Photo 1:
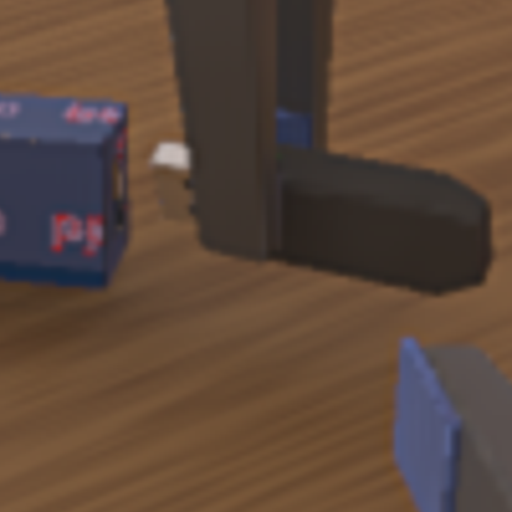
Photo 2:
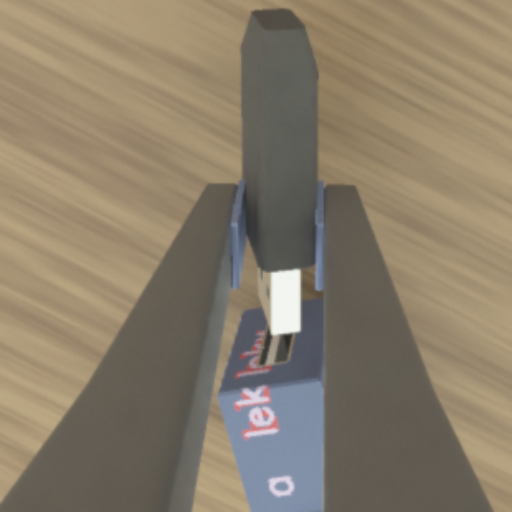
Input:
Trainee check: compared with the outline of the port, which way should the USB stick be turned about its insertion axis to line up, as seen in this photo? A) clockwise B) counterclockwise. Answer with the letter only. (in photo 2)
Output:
A
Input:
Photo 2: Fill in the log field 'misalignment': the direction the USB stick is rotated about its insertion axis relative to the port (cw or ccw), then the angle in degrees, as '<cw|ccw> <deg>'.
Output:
ccw 19
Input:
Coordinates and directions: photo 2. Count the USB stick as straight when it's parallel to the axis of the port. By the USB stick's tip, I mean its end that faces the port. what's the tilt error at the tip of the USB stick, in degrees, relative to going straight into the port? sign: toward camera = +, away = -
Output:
-4°
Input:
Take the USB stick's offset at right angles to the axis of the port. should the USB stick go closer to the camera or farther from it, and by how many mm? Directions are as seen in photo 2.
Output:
farther from the camera, 5 mm
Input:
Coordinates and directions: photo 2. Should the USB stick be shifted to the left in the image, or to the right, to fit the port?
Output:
It should be shifted to the left.
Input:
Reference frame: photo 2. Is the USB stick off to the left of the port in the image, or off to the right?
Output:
It's off to the right.
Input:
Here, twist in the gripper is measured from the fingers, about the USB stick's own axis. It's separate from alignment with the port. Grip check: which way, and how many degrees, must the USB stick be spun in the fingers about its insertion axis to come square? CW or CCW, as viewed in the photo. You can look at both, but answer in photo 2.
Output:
CW 14°
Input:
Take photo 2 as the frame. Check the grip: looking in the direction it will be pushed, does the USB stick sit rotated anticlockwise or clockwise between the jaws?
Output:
It sits rotated anticlockwise between the jaws.
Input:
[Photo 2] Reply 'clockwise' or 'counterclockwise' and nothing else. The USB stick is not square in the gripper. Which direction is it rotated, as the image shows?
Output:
counterclockwise
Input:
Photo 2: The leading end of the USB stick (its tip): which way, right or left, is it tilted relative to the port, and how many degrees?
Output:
Left, 13°
